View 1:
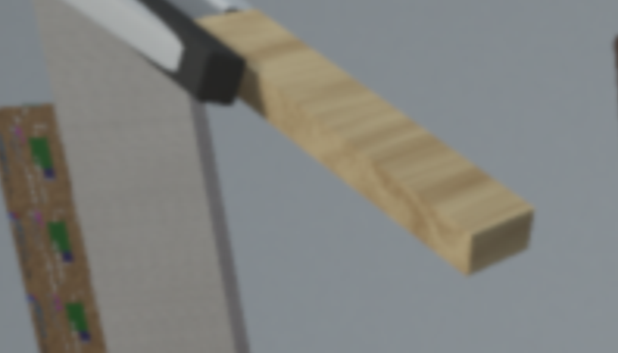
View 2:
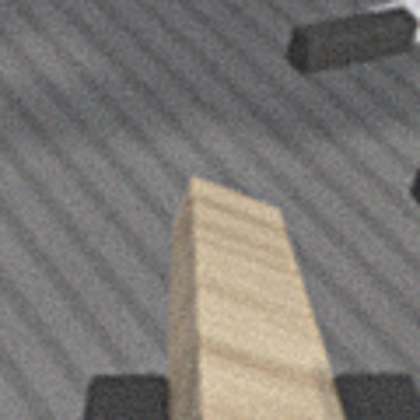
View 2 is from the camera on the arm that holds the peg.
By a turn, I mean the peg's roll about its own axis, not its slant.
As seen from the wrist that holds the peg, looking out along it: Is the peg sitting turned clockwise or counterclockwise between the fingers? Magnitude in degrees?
clockwise, 22°

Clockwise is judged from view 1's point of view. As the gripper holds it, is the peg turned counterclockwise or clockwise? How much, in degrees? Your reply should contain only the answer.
counterclockwise, 22°
